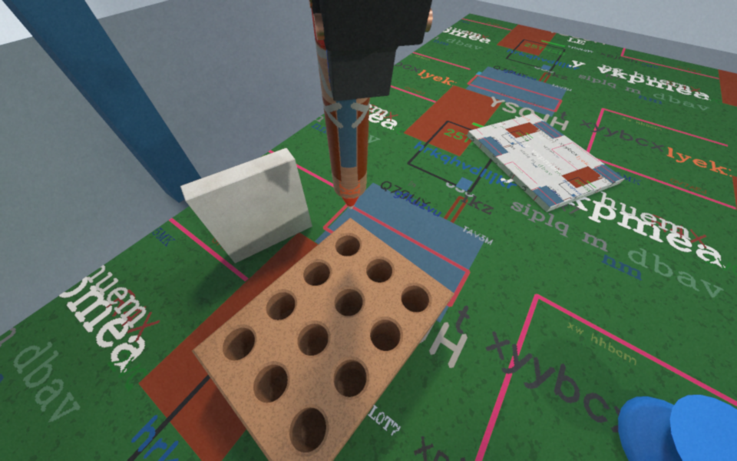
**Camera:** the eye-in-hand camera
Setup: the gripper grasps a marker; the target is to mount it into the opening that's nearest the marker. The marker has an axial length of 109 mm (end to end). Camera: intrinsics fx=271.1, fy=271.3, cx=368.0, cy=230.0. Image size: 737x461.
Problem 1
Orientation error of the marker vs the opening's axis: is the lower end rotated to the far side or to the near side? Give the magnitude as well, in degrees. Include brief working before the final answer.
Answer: Lower end at (350, 208)
50 mm back along its center line: (348, 149)
If it were straight, that would be at (346, 141)
The difference has a component of 7.2 px to the near side
At about 1.29 px/mm, that's 7.2 / 1.29 = 5.6 mm
Its upper end leans asin(5.6 / 50) = 6° that way, so its lower end points to the far side
Answer: Far side, 6°
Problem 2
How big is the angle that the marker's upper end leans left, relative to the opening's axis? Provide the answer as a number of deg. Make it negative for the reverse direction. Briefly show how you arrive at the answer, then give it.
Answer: Lower end at (350, 208)
50 mm back along its center line: (348, 149)
If it were straight, that would be at (346, 141)
The difference has a component of 0.9 px right
At about 2.06 px/mm, that's 0.9 / 2.06 = 0.4 mm
Its upper end leans asin(0.4 / 50) = 0° that way
Answer: 0
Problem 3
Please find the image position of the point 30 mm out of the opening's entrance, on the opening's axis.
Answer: (345, 220)
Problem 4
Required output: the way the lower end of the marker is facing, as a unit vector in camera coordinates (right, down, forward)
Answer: [-0.03, 0.49, 0.87]
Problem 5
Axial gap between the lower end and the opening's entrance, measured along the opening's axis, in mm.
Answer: 42.3 mm
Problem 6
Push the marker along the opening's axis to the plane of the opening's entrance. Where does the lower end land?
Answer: (353, 244)
